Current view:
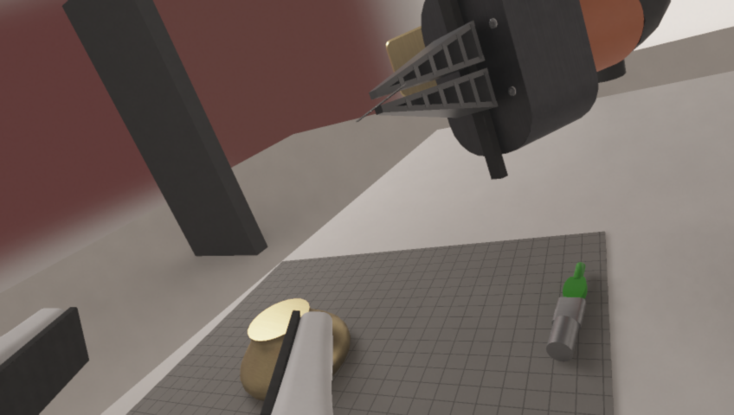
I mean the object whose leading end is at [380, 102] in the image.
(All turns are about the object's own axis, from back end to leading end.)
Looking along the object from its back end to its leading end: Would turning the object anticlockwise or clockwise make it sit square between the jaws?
Anticlockwise
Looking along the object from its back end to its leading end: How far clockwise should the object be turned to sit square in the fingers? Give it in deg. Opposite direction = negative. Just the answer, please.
-17
